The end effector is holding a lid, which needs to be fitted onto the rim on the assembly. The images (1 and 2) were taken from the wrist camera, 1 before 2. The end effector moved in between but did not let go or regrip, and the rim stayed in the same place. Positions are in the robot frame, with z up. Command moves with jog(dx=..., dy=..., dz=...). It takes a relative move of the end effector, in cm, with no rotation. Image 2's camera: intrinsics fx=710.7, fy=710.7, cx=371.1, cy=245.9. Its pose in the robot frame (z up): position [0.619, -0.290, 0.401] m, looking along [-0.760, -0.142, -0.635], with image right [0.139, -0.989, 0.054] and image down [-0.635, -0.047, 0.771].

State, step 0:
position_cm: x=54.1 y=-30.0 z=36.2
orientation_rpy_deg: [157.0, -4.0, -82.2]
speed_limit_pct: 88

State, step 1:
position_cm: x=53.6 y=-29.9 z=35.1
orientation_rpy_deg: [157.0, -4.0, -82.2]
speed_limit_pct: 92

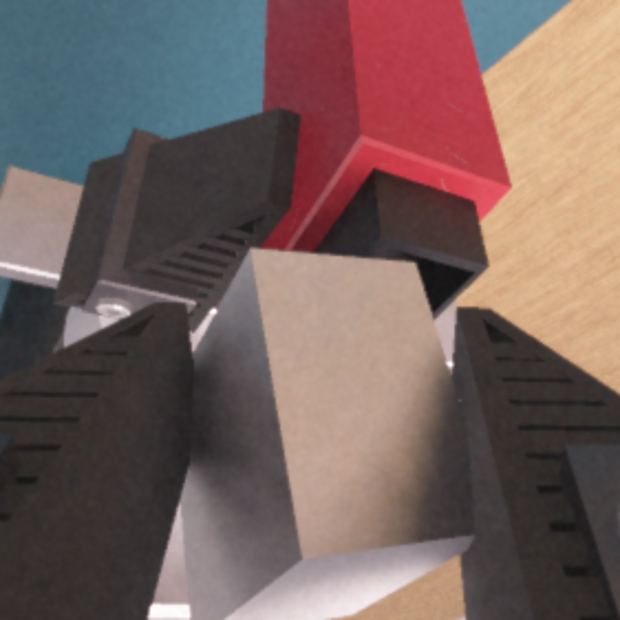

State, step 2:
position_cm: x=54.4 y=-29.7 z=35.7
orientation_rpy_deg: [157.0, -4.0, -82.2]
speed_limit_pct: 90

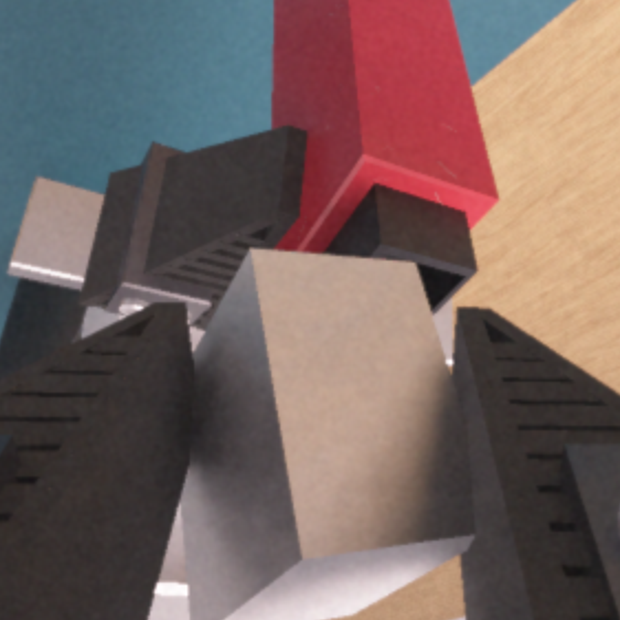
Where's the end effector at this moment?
x=54.4 y=-29.7 z=35.7

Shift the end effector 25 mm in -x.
jog(dx=-2.5, dy=0.0, dz=0.0)

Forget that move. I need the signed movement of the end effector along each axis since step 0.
x=0.3 y=0.3 z=-0.5
